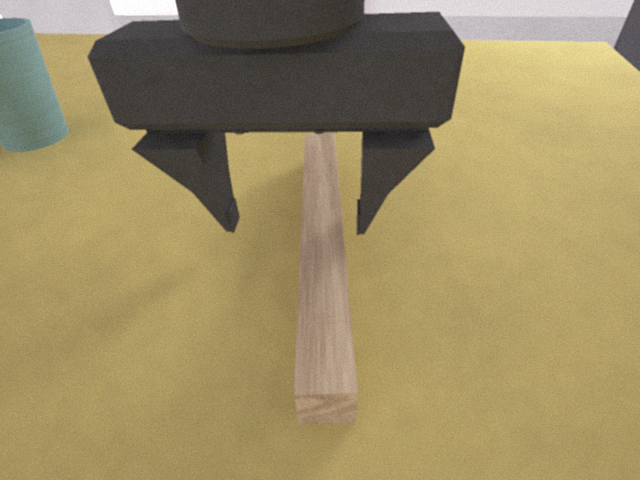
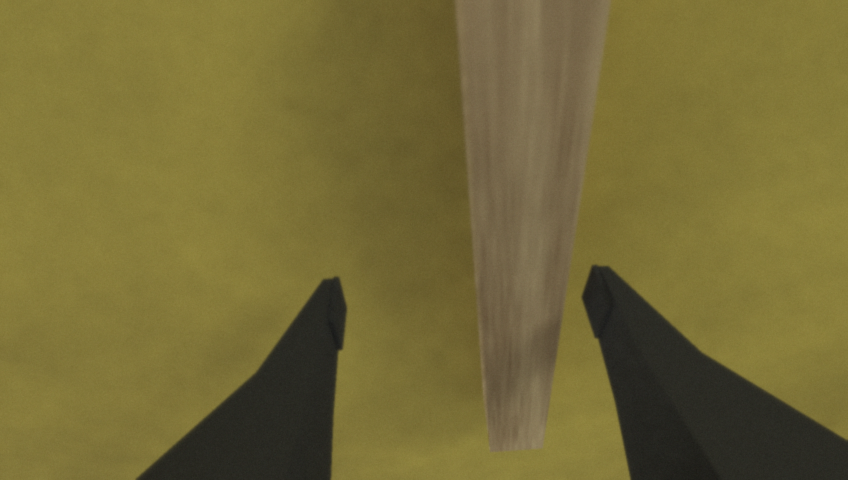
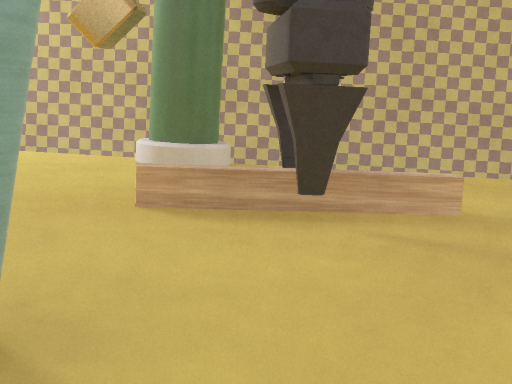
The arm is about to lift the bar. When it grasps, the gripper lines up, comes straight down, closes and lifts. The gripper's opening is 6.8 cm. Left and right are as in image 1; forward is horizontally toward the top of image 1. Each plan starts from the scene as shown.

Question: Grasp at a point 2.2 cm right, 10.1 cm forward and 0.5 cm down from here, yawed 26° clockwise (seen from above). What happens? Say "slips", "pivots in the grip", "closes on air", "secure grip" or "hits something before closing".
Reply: slips

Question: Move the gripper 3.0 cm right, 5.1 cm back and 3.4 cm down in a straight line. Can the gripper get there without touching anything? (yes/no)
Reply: no

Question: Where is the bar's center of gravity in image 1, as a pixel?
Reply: (322, 233)
